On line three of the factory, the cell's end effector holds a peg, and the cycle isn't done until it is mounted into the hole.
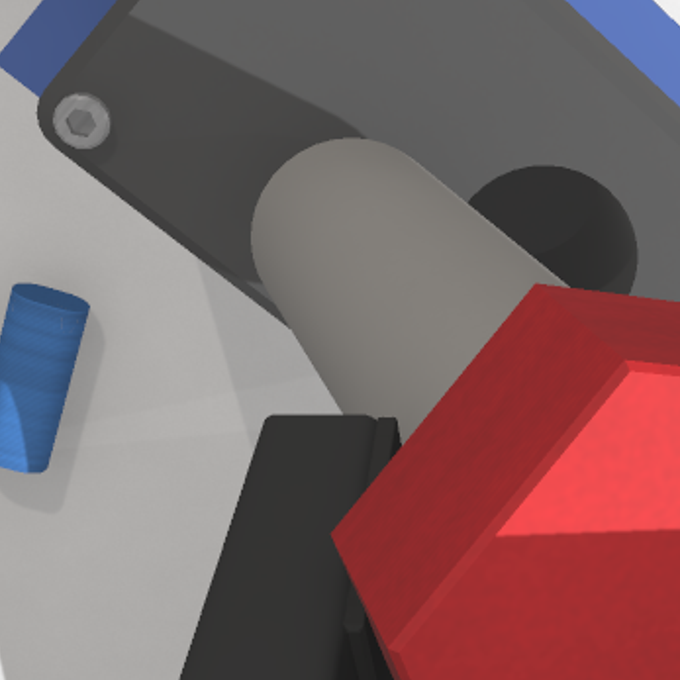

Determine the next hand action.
Swing the peg's rear end 13° left, pivoting on its tip. Move the peg 23.4 mm right and 7.3 mm away from the camera. Then push it straight in.
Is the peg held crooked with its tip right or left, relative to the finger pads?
left
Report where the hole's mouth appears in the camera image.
(543, 259)
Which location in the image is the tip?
(352, 237)
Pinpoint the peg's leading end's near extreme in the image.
(338, 139)
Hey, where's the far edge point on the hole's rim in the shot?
(552, 348)
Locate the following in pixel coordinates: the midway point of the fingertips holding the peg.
(678, 490)
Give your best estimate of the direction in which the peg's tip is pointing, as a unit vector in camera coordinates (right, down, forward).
[-0.37, -0.35, 0.86]
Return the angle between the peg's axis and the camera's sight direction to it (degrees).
17°
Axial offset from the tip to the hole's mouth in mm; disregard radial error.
7.1 mm
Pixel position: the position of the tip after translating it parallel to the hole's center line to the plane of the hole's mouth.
(353, 222)
